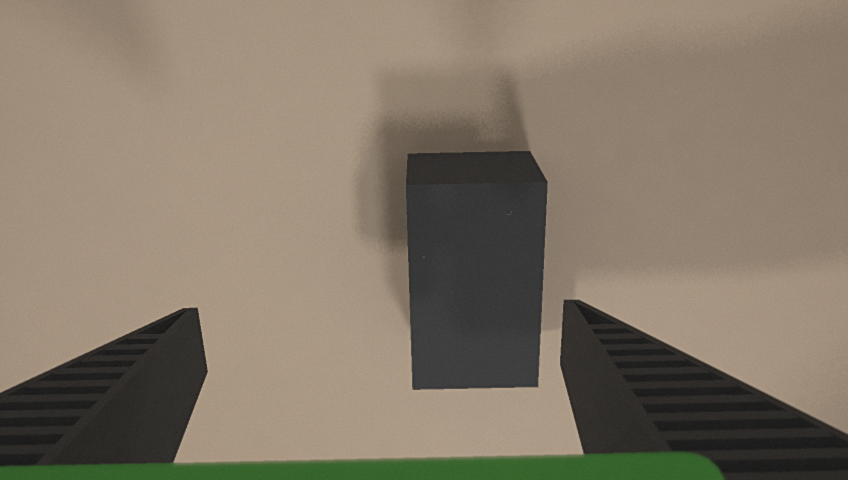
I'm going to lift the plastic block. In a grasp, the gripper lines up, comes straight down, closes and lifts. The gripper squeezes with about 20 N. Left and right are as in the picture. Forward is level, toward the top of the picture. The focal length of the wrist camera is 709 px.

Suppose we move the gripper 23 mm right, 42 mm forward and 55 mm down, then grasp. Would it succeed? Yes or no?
No

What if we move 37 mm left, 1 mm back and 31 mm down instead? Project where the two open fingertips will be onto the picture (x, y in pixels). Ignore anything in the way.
(97, 284) and (399, 277)

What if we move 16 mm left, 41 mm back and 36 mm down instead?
(198, 400) and (472, 394)

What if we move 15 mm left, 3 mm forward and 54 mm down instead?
(203, 237) and (476, 231)
